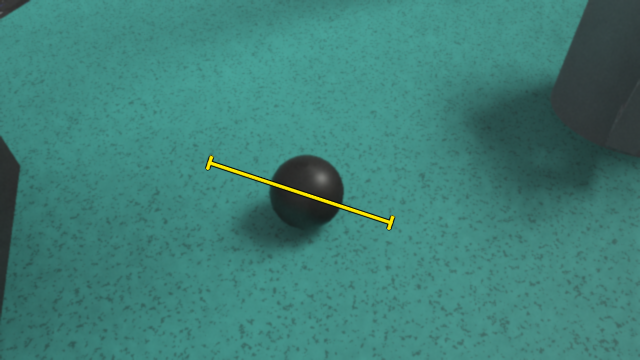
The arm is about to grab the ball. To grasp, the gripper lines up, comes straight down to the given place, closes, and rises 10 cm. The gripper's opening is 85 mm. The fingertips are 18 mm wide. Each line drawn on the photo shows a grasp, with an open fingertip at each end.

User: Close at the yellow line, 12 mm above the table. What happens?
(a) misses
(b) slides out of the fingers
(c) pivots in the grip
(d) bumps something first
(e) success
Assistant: e
